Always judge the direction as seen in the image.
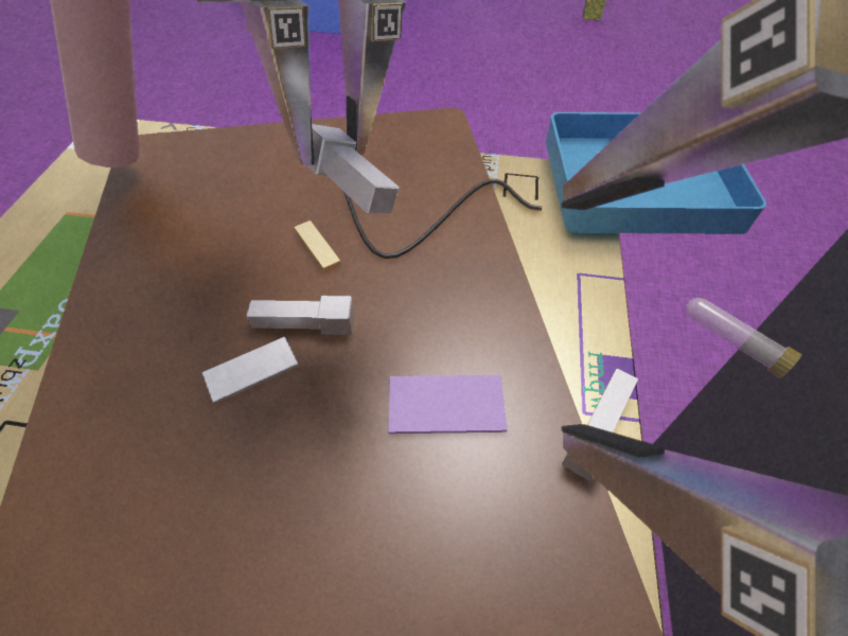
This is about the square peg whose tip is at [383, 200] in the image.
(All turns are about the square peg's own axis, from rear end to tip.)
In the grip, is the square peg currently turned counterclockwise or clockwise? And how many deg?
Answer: Clockwise, 16°
